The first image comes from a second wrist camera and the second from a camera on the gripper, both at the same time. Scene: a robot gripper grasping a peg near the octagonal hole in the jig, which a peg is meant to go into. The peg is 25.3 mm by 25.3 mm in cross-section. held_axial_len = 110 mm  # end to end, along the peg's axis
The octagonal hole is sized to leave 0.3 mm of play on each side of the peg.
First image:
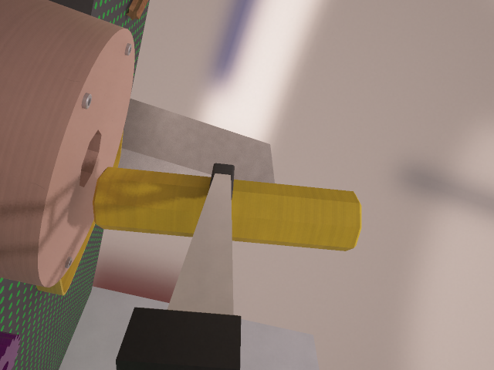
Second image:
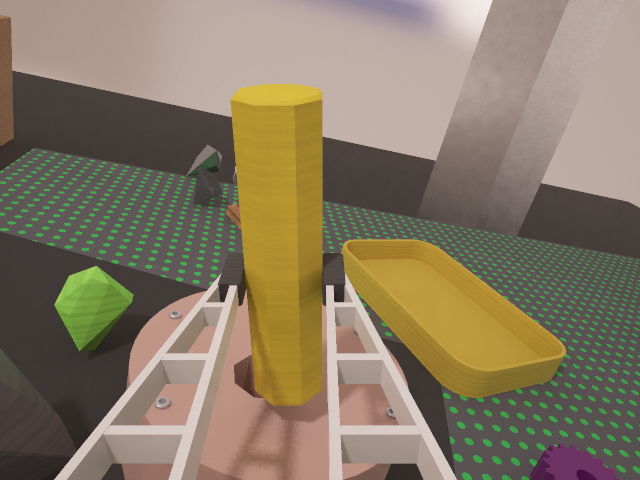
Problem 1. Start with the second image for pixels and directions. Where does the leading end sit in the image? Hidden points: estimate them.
[289, 382]
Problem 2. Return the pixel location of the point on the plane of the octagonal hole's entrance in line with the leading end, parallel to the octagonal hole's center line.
[283, 403]
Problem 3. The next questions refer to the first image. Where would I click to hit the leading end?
[103, 197]
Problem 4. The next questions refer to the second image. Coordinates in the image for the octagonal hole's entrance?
[264, 375]
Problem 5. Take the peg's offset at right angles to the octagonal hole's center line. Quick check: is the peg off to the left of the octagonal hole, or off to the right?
It's off to the right.
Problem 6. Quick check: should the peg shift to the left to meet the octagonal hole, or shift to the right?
It should shift to the left.
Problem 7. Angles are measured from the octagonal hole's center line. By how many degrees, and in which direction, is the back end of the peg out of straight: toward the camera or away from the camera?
4°, toward the camera
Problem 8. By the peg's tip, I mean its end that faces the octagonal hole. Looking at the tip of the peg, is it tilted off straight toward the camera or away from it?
Away
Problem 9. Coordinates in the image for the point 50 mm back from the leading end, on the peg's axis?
[284, 272]
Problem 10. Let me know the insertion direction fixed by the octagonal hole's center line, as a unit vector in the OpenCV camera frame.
[-0.24, 0.88, 0.41]
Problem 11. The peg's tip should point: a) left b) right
a
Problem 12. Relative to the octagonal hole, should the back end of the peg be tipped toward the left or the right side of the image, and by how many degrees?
Toward the right side, 13 degrees
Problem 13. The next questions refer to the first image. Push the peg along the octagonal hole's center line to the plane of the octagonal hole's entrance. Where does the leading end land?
[76, 190]
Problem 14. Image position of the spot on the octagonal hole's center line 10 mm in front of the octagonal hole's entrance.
[113, 165]
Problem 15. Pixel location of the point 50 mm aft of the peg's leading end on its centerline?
[218, 208]
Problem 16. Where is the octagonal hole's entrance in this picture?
[90, 159]
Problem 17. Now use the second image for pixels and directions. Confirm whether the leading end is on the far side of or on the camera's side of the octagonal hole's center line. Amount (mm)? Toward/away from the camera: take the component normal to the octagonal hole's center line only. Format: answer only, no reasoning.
camera's side, 13 mm
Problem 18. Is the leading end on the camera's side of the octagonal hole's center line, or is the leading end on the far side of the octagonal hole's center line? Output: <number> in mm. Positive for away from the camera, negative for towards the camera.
-13
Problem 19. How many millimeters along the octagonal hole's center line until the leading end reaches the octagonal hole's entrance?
11 mm
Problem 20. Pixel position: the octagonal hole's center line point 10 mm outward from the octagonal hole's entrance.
[269, 357]
